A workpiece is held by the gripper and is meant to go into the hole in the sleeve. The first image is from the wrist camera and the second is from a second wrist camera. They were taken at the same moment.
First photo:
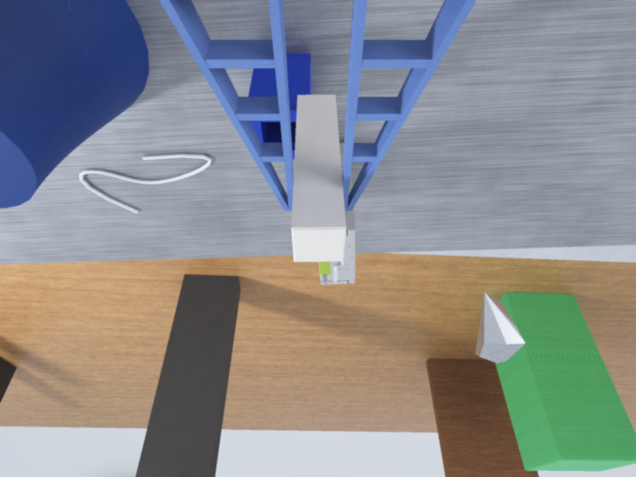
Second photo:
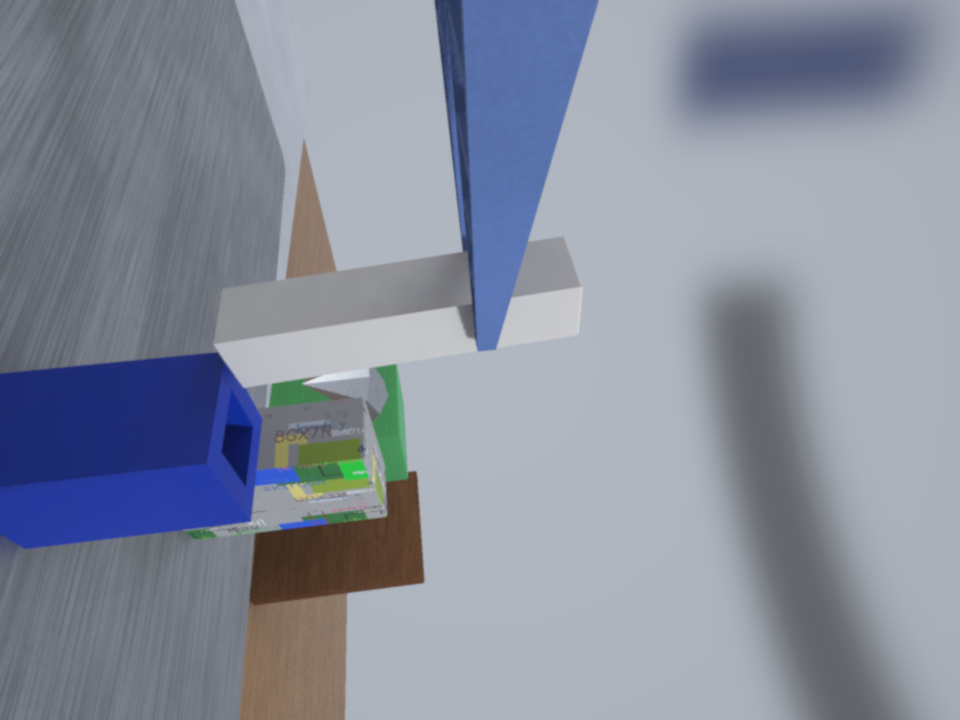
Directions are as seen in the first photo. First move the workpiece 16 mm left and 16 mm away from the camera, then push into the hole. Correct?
Not yet. Swing the workpiece's tail end 4.4 deg away from the camera, pivoting on its tip. Then make that move, and push it straight in.
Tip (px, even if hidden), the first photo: (316, 111)
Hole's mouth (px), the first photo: (279, 136)
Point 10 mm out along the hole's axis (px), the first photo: (278, 150)
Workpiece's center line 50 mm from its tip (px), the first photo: (317, 184)
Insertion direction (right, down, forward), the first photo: [0.00, -0.79, 0.61]
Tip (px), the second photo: (230, 339)
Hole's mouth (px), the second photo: (238, 438)
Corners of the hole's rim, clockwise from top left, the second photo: (231, 388), (253, 426), (245, 487), (221, 452)
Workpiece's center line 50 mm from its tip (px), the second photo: (446, 305)
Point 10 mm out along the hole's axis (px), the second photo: (282, 433)
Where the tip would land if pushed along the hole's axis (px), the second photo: (227, 339)
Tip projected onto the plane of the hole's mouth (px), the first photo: (316, 110)
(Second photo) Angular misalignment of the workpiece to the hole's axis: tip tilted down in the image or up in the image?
Down
